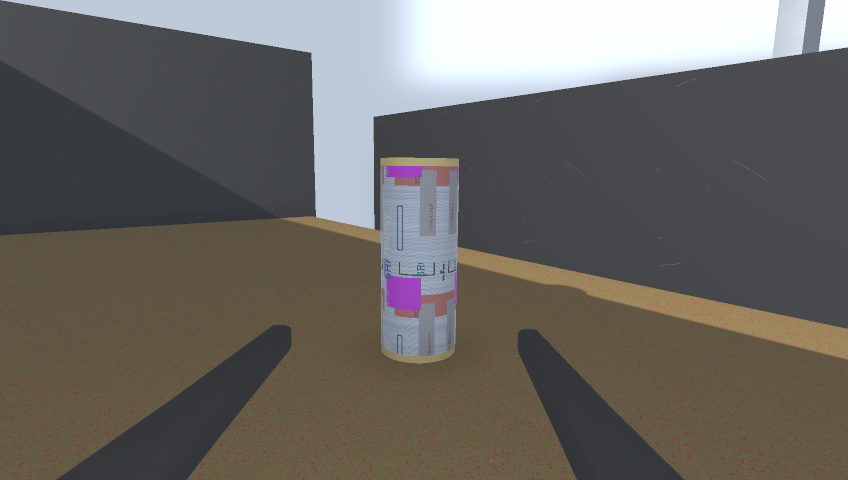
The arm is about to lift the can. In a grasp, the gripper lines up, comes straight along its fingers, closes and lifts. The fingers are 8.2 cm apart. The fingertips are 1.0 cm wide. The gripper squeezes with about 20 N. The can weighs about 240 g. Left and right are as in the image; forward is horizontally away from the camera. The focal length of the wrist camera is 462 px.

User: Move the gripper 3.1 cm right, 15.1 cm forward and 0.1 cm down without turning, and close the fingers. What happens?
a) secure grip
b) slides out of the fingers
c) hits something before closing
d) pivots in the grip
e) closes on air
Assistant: c

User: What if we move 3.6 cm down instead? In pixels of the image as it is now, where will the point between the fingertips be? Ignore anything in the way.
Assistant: (403, 429)

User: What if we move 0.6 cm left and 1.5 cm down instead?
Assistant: (386, 378)
